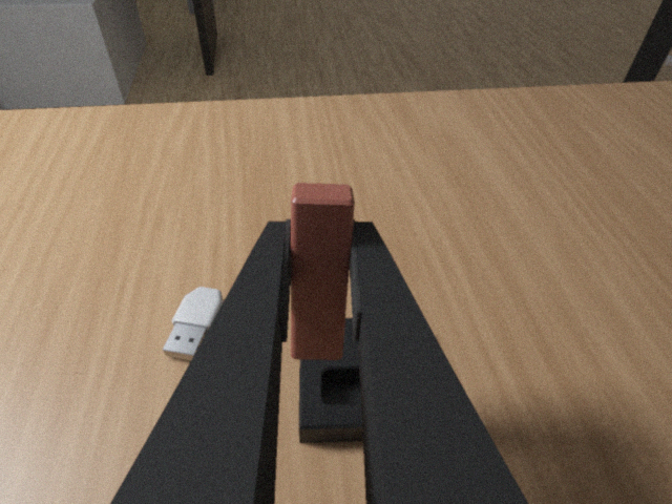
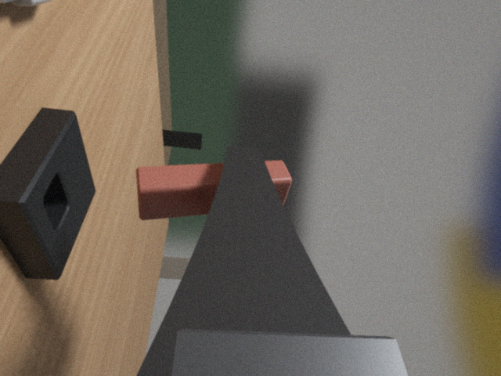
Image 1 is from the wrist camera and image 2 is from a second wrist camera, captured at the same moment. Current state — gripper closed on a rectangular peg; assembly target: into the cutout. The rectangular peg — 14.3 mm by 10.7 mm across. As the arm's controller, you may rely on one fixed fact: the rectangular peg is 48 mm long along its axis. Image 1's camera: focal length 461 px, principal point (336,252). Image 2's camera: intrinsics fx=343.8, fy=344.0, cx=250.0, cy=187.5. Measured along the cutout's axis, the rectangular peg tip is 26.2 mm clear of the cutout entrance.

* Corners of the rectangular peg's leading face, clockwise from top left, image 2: (135,168), (137,197), (139,219), (137,190)
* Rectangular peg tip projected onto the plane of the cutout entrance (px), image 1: (317,393)
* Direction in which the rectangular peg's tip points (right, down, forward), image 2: [-0.95, 0.07, -0.31]
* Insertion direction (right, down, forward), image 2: [-0.99, -0.09, -0.11]
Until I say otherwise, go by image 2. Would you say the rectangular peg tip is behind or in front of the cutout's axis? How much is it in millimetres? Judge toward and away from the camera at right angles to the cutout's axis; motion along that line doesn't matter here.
In front, 9 mm
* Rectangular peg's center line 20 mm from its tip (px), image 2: (203,189)
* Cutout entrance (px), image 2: (57,202)
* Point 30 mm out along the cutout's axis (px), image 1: (351,332)
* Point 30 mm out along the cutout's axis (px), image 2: (153,210)
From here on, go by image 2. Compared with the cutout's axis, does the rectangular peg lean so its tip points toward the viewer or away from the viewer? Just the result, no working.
Toward
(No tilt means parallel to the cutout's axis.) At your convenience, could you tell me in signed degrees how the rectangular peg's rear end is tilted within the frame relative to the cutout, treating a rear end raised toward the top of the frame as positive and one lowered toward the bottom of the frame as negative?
+10°
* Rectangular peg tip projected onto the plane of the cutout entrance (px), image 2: (45,186)
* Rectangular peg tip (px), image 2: (137,194)
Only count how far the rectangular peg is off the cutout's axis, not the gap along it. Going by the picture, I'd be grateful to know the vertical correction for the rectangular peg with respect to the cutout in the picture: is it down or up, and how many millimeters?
Down, 4 mm
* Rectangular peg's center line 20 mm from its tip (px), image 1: (318,290)
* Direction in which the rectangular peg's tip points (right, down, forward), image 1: [-0.05, 0.86, 0.51]
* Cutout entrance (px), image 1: (347,385)
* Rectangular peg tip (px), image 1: (316,348)
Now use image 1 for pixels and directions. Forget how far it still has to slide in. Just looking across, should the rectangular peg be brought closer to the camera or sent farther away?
farther away
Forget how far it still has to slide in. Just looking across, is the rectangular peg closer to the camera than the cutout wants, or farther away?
closer
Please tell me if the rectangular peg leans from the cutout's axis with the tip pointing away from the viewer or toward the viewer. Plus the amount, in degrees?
Toward, 15°
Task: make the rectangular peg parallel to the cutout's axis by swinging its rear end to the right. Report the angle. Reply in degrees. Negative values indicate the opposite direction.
-1
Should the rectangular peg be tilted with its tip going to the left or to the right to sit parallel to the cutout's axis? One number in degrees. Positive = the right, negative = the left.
+1
